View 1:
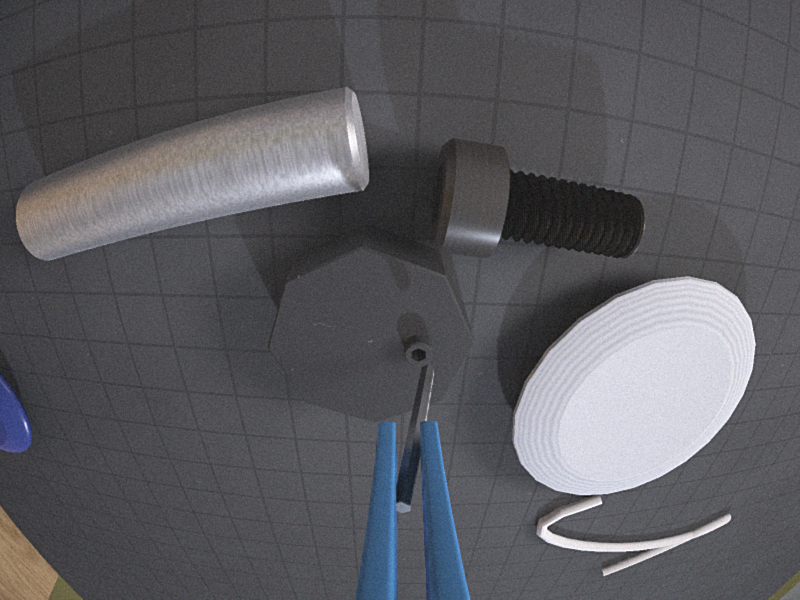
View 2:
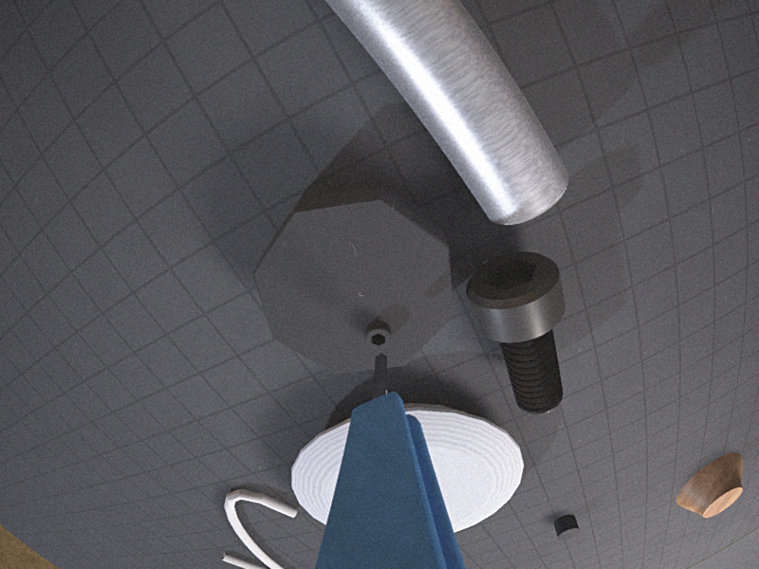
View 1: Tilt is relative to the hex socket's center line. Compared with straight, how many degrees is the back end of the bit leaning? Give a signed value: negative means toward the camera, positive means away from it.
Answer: -4°
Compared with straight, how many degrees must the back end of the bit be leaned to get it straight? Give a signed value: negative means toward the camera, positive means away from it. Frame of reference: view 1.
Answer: +4°
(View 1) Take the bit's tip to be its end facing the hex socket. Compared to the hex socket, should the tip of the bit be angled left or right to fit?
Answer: Left.
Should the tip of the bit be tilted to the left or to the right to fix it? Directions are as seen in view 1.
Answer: The tip should be tilted to the left.
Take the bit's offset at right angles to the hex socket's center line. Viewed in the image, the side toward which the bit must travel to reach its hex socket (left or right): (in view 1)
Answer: Left
